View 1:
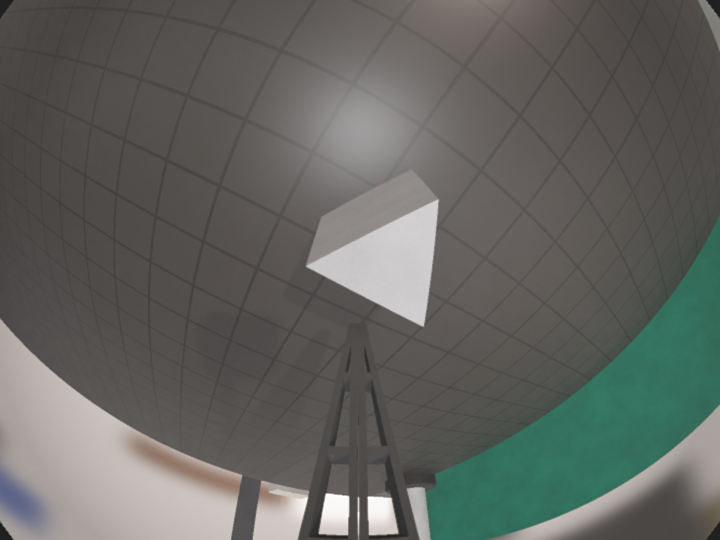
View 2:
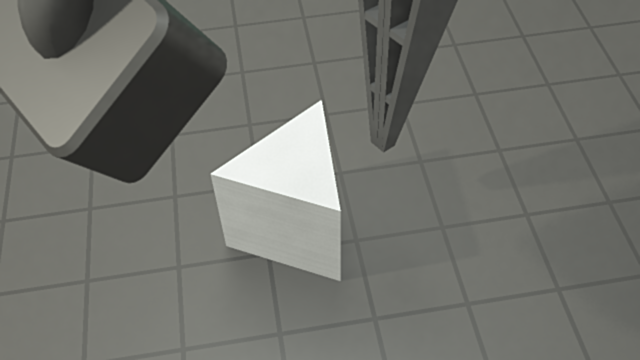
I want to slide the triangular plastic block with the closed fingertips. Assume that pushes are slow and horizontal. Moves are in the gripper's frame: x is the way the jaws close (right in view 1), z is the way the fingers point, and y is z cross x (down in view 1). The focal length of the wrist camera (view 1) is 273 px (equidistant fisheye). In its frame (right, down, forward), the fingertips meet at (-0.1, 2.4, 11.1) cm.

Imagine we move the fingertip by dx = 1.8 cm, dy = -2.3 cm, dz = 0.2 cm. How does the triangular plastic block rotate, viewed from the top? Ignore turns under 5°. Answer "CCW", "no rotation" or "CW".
CCW
